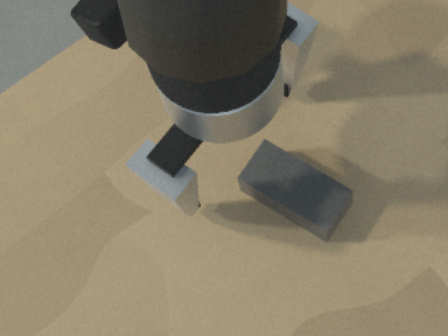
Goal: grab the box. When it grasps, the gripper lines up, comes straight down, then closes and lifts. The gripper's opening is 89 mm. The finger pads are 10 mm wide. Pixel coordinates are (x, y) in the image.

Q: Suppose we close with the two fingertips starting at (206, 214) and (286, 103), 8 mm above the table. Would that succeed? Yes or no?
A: No
